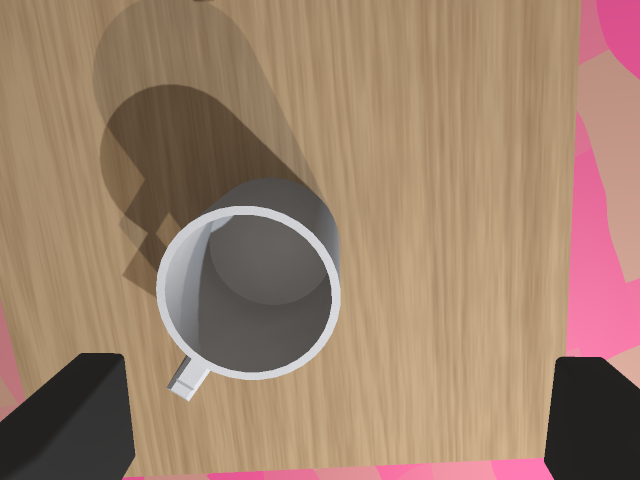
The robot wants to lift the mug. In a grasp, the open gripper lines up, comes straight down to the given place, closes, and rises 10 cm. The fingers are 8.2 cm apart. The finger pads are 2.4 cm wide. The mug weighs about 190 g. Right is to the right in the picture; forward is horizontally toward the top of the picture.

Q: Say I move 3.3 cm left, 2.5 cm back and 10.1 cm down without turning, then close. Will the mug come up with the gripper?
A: No

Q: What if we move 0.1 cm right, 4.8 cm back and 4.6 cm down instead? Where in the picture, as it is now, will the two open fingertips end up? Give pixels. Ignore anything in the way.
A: [206, 460] and [475, 464]

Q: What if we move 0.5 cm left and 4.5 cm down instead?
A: [175, 318] and [467, 319]

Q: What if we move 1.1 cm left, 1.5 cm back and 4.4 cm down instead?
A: [157, 367] and [442, 369]

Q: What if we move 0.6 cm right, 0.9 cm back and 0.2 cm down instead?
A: [166, 442] and [568, 448]

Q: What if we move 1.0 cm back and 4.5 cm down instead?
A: [194, 348] and [482, 351]

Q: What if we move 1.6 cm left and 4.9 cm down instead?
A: [141, 311] and [424, 312]

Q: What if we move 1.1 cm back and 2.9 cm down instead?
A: [177, 381] and [498, 384]
